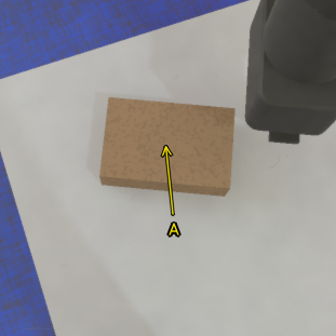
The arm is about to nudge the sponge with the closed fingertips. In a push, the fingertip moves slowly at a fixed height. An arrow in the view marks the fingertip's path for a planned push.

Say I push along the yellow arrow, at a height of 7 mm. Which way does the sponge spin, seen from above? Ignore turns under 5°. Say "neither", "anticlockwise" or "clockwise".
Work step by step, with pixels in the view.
The push goes from (172, 214) to (165, 146).
In the view, it goes mostly up.
The center of mass is at (167, 147).
The push's line passes through the center of mass.
Pushing up, through the center of mass, slides it with almost no turn.
Answer: neither
